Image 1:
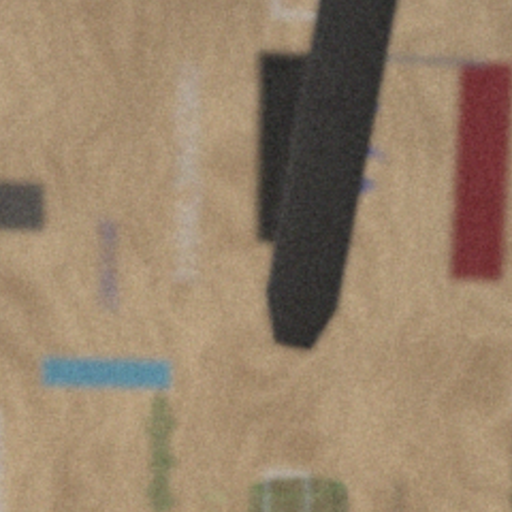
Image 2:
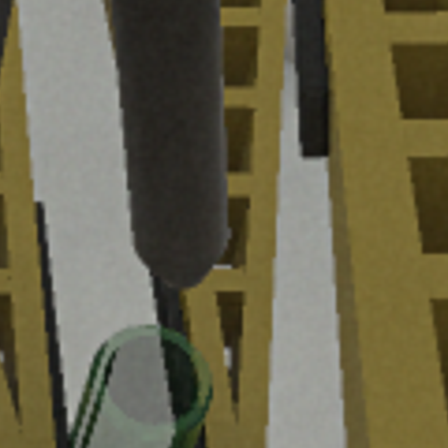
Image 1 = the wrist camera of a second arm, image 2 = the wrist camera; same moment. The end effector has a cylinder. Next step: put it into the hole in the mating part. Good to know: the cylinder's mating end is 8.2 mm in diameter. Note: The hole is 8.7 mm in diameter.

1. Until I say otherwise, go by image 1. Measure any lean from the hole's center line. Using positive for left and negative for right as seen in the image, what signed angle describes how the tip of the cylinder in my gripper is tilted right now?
12°

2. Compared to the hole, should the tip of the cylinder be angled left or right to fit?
Right.

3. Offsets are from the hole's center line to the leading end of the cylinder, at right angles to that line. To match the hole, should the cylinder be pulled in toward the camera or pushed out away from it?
Pushed out

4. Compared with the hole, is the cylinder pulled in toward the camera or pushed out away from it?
Pulled in

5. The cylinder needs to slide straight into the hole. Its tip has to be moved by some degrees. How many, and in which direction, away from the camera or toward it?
3 degrees, toward the camera.
